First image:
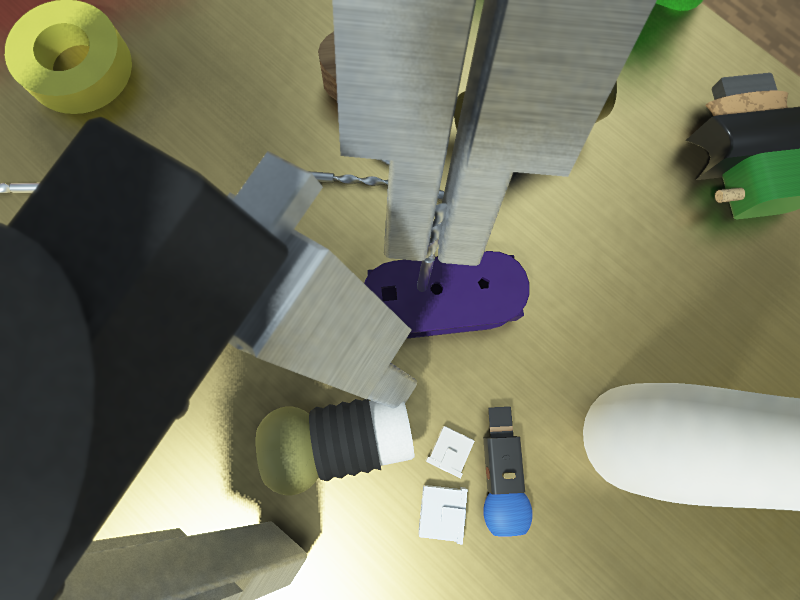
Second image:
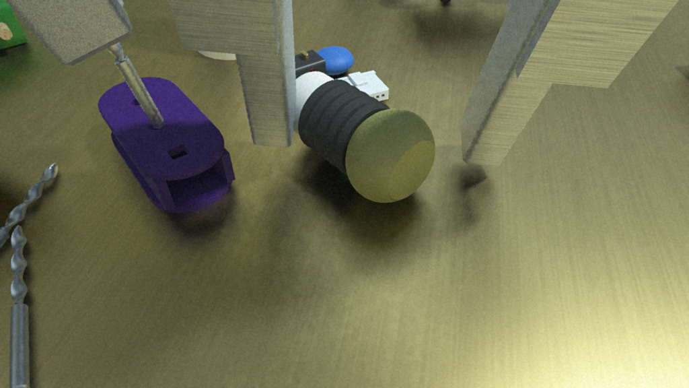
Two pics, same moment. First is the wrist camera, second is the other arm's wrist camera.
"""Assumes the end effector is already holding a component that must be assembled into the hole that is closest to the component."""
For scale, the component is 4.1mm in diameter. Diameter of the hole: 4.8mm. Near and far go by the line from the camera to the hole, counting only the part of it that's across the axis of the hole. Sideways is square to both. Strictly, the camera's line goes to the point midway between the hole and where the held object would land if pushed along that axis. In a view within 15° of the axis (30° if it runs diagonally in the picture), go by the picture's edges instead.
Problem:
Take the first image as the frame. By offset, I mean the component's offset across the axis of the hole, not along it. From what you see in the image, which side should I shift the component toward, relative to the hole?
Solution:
The right
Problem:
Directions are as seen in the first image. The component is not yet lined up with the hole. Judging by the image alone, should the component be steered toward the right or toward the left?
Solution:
Toward the right
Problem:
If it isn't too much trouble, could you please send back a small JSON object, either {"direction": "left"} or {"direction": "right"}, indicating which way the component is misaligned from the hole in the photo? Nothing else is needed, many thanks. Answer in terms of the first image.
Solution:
{"direction": "left"}
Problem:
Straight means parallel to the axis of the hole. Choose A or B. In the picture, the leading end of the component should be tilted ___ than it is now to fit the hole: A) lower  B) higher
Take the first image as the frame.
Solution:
B
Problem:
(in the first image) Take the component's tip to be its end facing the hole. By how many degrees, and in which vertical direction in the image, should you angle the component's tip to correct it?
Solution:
9.8° up
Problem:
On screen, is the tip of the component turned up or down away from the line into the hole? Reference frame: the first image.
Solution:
down
